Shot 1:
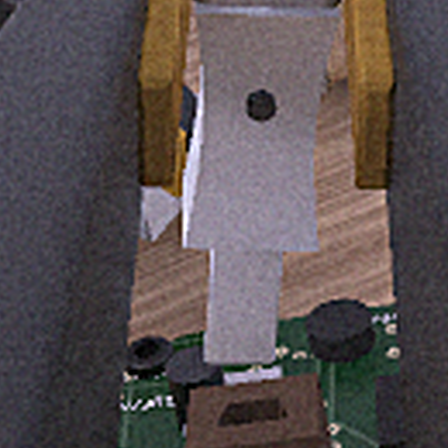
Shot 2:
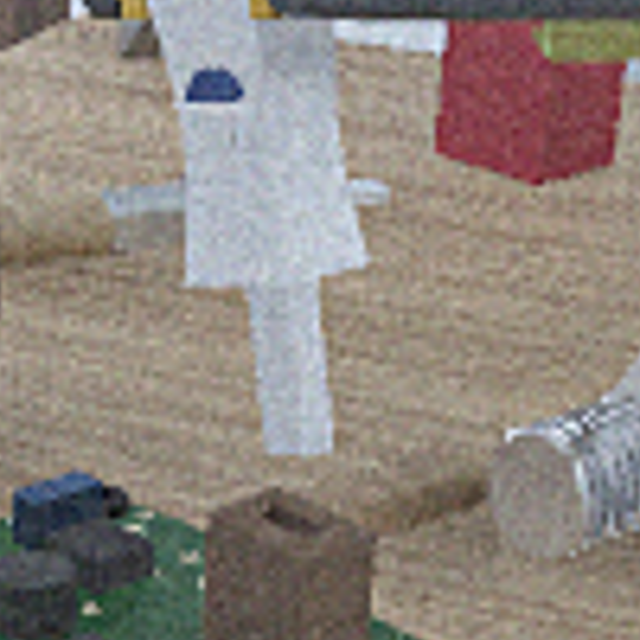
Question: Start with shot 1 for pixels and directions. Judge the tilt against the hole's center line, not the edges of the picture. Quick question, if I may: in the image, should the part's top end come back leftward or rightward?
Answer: It should come back 14° leftward.

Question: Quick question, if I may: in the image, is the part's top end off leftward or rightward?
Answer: It is off 14° rightward.

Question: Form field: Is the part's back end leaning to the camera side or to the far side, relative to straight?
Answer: The back end leans 2° to the camera side.

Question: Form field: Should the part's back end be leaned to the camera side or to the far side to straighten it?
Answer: The back end should be leaned 2° to the far side.

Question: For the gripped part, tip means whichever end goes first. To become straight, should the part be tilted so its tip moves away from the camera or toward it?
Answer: It should be tilted so its tip moves toward the camera.
